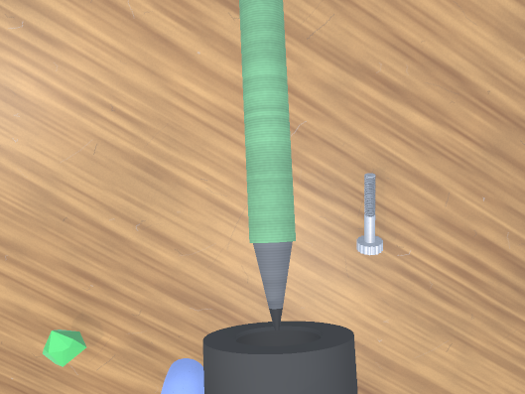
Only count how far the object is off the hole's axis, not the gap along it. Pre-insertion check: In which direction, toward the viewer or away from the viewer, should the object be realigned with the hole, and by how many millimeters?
Toward the viewer, 2.0 mm
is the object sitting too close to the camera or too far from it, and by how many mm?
too far from the camera, 2.0 mm
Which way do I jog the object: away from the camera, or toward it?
toward
